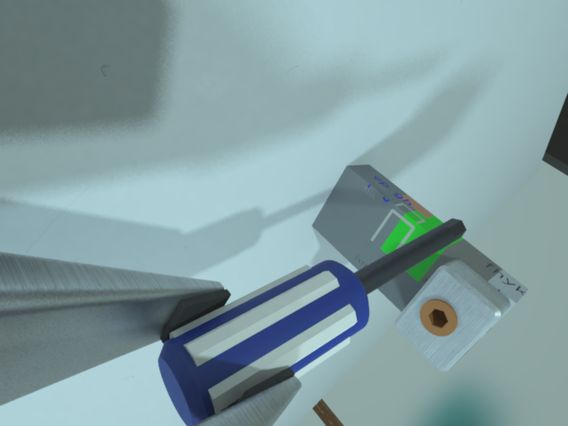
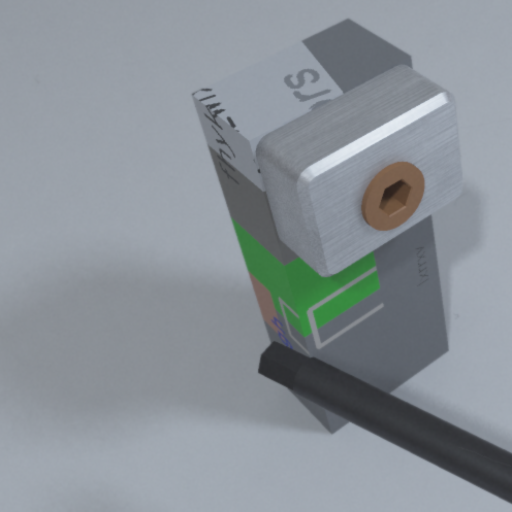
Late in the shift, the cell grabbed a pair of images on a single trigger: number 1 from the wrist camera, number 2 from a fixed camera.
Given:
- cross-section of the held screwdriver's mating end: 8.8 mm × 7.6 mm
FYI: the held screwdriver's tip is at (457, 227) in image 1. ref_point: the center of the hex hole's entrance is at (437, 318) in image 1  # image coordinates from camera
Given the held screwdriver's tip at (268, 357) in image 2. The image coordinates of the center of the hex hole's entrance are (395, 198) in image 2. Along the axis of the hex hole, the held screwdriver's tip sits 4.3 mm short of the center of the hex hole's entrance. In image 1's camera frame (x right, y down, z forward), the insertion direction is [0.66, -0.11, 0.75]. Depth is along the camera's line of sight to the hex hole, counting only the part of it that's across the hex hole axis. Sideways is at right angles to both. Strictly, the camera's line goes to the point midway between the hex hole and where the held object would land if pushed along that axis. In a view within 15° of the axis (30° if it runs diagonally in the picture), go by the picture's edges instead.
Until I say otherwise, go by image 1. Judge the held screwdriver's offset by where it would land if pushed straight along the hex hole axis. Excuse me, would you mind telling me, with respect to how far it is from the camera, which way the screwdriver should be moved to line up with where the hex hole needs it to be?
Farther from the camera
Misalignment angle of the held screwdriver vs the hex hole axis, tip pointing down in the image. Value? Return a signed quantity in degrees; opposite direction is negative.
-2
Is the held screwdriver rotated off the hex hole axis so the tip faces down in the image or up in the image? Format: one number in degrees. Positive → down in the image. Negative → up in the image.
-2
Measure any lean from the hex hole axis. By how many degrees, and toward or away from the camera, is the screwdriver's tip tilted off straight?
19 degrees, toward the camera.
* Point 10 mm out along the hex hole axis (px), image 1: (428, 325)
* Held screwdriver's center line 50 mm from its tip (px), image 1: (378, 273)
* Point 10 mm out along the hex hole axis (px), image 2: (423, 219)
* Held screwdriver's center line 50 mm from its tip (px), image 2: (467, 456)
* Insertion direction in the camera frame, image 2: [-0.66, -0.48, 0.58]
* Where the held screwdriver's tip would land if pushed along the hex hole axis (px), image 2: (258, 346)
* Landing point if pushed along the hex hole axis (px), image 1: (461, 225)
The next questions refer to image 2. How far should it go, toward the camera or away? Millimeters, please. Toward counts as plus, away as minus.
-0.9 mm
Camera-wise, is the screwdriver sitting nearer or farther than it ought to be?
nearer
